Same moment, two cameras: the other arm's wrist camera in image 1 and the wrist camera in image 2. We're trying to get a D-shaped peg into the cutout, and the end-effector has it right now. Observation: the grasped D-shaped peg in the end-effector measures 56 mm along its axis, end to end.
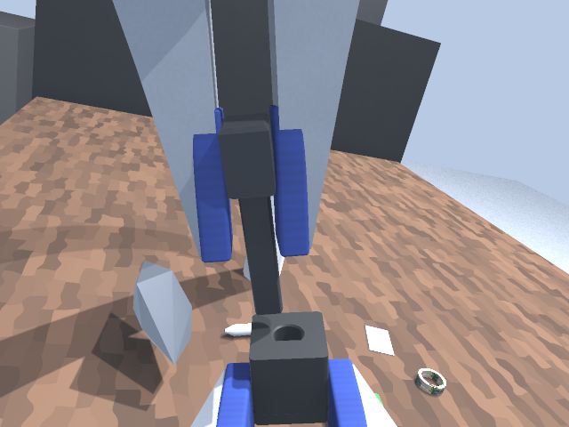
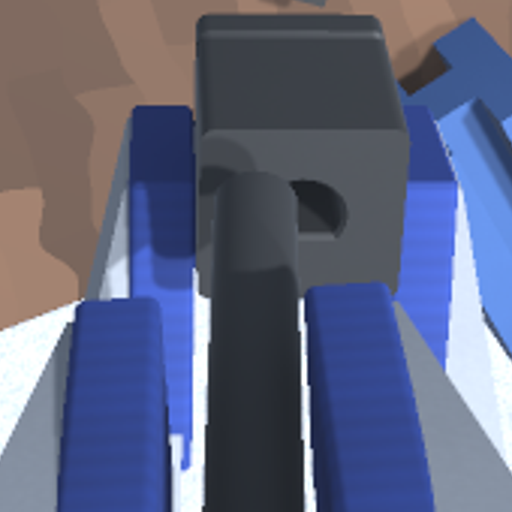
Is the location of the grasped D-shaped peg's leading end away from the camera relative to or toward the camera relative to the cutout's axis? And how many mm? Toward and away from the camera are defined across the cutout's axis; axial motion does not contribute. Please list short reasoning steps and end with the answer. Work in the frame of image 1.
Image 1: tip at [269, 309], cutout at [287, 333]
Image 2: tip at [255, 201], cutout at [301, 216]
Let g be the gap along the axis, d the offset away from image 1's camera, and s the offset to the right in image 1
s ≈ -5.1 mm
In image 1 it looks 7.1 mm out along the axis: 0.8 g + 0.6 d + 0.01 s = 7.1
In image 2 it looks -2.0 mm out along the axis: 0.61 g - 0.79 d + 0.1 s = -2.0
Solving: g = 4.8 mm, d = 5.6 mm
Answer: away, 5.6 mm

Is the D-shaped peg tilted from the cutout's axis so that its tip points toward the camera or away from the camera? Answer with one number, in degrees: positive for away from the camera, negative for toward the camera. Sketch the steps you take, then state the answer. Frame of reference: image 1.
Tip at [269, 309]
50 mm back along its center line: [247, 146]
If it were straight, that would be at [259, 138]
The difference has a component of 5.6 px toward the camera
At about 0.97 px/mm, that's 5.6 / 0.97 = 5.8 mm
Its rear end leans asin(5.8 / 50) = 7° that way, so its tip points away from the camera
Answer: 7

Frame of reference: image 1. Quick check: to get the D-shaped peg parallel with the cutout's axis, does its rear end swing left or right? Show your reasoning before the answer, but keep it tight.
Tip at [269, 309]
50 mm back along its center line: [247, 146]
If it were straight, that would be at [259, 138]
The difference has a component of 11.8 px left
At about 4.14 px/mm, that's 11.8 / 4.14 = 2.9 mm
Its rear end leans asin(2.9 / 50) = 3° that way, so its tip points right
Answer: right

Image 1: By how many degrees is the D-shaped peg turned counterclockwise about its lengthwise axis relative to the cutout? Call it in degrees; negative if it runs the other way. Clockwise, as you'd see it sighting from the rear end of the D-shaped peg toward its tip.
-1
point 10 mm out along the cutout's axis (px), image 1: [286, 303]
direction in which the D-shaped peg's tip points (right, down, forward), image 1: [0.08, 0.87, 0.49]
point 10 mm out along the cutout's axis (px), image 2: [310, 282]
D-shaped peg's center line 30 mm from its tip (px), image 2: [254, 464]
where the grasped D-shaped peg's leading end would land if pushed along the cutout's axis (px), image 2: [252, 172]
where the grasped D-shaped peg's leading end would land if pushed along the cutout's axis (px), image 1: [269, 323]
